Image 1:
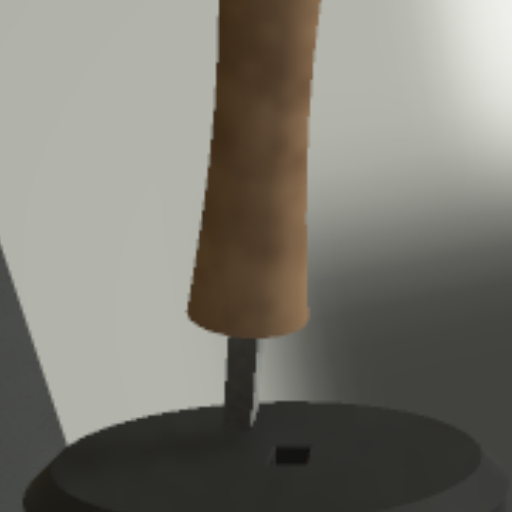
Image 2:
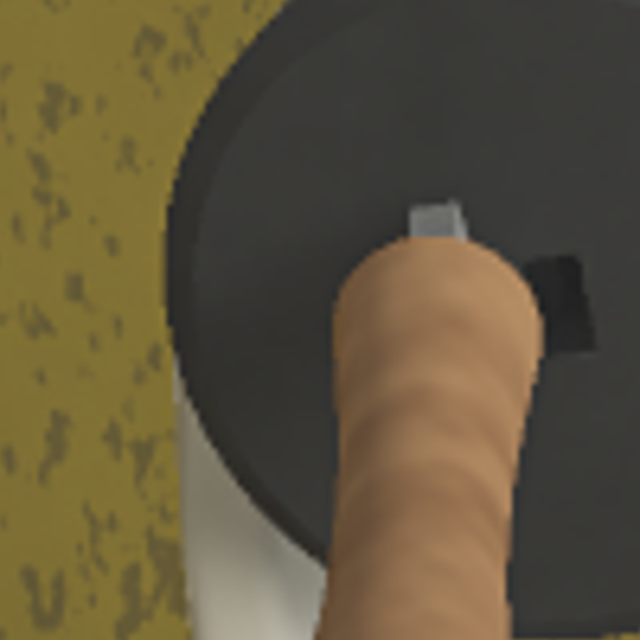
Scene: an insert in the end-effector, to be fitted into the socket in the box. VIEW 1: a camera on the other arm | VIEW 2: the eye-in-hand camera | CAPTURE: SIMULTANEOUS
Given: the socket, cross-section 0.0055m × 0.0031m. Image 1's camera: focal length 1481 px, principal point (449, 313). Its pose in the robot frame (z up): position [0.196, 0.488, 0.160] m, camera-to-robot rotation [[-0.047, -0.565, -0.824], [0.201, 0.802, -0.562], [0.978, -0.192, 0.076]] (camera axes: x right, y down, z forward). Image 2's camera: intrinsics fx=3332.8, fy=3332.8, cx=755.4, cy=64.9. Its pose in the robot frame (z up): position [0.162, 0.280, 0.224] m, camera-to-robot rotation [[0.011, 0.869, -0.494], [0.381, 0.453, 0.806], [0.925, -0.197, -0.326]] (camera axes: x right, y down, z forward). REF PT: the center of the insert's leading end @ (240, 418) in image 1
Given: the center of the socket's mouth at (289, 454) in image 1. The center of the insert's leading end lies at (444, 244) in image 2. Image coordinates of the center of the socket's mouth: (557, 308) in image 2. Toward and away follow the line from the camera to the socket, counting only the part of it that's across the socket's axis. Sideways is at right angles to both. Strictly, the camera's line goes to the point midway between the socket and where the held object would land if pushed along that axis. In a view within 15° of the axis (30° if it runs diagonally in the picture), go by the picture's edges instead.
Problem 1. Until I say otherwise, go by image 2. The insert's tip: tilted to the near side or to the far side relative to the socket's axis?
near side

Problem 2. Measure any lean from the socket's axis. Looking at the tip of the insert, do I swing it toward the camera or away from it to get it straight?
Away

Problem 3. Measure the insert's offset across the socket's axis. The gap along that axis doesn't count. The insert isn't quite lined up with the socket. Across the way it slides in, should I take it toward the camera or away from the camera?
away

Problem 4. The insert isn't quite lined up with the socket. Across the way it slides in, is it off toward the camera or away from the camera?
toward
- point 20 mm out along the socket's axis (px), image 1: (284, 219)
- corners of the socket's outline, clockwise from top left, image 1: (275, 445), (310, 445), (304, 463), (267, 463)
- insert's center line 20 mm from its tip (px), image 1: (255, 200)
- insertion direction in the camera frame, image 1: [0.00, 0.98, 0.19]
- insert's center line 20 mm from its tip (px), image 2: (429, 439)
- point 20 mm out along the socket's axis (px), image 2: (494, 454)
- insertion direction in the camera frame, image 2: [0.09, -0.28, 0.96]
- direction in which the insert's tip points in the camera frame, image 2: [-0.05, -0.41, 0.91]
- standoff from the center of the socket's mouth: 1.8 mm
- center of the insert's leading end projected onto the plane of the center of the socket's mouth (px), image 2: (450, 233)
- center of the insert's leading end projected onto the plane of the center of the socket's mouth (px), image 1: (241, 438)

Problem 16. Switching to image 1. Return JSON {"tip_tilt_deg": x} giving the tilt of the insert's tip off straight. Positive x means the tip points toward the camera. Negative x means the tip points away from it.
{"tip_tilt_deg": -9.9}

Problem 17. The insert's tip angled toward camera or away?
away
